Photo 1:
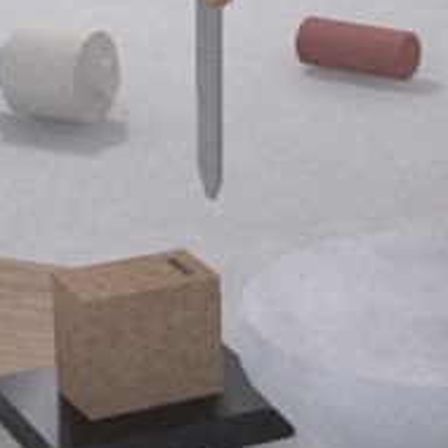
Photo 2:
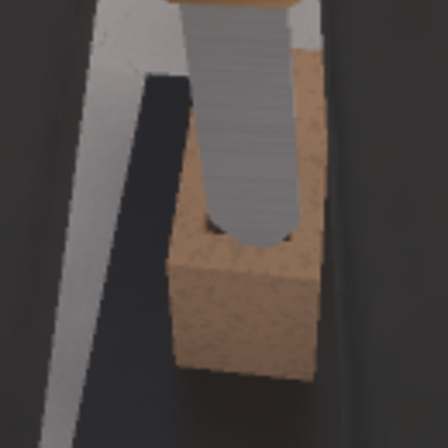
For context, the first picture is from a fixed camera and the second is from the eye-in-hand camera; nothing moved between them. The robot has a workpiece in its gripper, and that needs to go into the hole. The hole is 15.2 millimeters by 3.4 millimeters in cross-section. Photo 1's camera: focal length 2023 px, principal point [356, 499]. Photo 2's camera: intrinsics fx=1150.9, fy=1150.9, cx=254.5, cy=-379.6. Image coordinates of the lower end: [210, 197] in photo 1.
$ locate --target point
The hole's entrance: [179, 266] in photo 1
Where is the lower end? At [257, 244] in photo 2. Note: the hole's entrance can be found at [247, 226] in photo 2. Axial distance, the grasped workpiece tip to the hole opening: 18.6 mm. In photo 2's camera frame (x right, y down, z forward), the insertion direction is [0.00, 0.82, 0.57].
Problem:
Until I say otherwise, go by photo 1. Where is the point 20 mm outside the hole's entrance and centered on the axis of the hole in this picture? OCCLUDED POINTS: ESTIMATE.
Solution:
[177, 202]

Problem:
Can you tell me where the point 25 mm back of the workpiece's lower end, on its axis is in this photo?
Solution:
[209, 117]

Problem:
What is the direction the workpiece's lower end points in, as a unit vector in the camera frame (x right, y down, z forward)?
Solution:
[-0.03, 0.85, 0.52]

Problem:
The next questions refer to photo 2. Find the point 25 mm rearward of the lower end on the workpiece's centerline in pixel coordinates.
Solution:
[248, 150]

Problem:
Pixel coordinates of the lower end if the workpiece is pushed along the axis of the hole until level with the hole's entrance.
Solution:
[257, 302]

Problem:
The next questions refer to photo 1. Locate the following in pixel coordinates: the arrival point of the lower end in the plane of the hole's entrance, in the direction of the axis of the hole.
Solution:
[211, 256]

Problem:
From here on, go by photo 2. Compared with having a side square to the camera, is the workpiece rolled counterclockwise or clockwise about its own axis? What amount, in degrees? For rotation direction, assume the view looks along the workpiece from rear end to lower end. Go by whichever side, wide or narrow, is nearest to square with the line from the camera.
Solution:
11° clockwise

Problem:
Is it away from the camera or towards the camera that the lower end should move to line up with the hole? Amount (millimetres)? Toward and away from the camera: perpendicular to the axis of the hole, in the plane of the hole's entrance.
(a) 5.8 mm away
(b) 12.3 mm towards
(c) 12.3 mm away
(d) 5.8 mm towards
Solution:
c

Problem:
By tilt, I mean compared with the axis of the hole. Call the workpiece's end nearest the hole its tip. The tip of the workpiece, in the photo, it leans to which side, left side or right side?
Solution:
right

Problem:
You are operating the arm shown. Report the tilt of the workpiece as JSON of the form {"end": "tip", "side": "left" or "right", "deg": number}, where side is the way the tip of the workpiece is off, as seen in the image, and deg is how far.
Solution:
{"end": "tip", "side": "right", "deg": 3}
